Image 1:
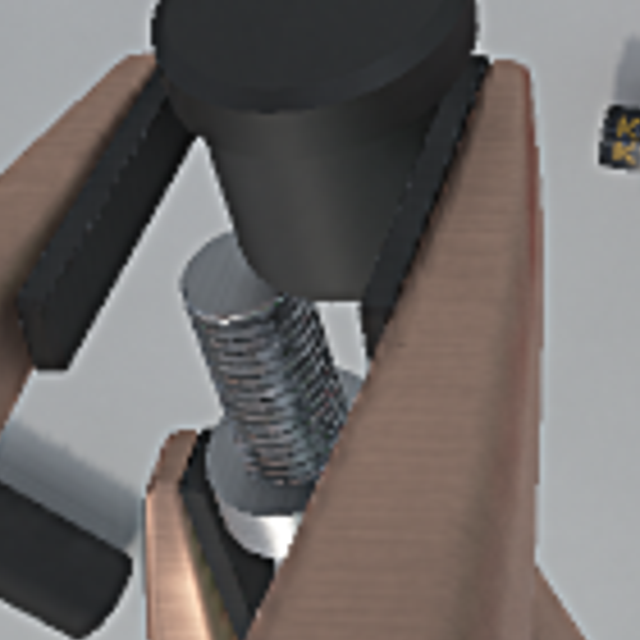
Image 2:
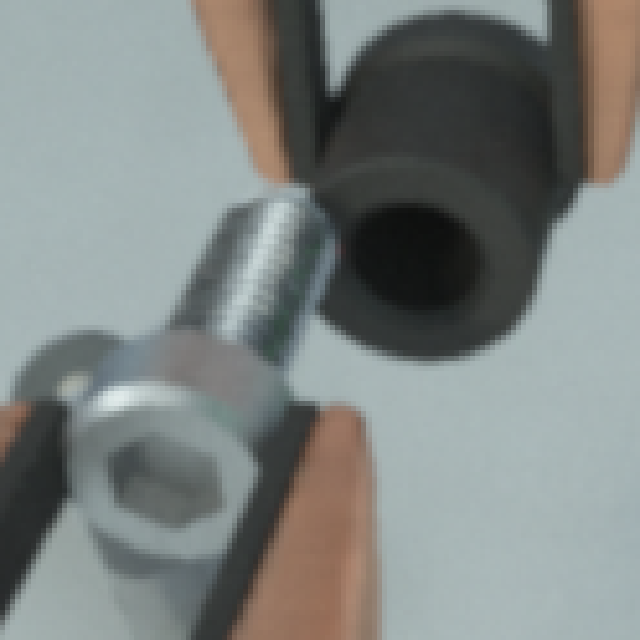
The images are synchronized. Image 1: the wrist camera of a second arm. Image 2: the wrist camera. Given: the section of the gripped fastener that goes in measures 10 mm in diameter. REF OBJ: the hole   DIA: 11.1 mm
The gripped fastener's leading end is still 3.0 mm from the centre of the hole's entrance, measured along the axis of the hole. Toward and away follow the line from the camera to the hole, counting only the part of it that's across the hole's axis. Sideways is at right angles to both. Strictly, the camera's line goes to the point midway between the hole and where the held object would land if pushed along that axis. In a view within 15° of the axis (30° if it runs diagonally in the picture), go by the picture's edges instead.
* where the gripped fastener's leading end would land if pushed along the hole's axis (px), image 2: [288, 219]
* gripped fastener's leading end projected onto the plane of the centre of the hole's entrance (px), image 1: [232, 245]
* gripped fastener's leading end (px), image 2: [279, 239]
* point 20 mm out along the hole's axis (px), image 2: [359, 414]
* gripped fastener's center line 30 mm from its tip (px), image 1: [310, 482]
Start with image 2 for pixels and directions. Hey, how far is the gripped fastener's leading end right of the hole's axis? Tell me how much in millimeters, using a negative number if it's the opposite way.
-11
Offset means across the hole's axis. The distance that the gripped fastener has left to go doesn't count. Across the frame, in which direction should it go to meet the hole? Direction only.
right
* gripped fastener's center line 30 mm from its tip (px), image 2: [168, 476]
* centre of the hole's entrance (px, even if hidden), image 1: [366, 203]
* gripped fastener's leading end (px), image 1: [240, 269]
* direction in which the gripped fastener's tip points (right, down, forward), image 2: [0.04, -0.47, 0.88]
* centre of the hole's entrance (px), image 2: [413, 265]
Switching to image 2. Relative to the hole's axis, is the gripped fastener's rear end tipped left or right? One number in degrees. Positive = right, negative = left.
0
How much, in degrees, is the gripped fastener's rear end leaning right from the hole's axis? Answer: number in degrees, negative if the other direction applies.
0
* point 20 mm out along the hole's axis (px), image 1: [405, 353]
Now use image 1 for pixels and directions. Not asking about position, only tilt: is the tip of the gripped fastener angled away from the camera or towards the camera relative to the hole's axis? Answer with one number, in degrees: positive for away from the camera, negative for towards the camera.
0
